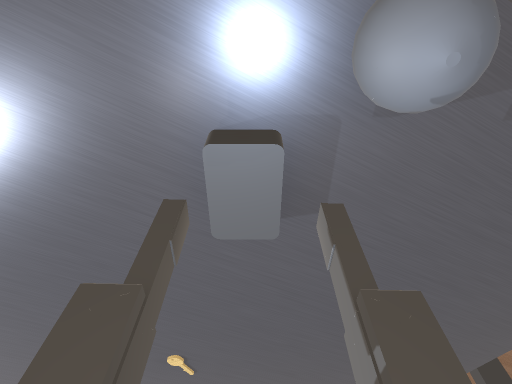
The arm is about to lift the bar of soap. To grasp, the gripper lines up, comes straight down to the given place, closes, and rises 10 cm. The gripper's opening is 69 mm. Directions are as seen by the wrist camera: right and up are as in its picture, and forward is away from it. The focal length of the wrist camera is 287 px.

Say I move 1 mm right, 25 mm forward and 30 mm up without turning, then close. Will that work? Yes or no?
No
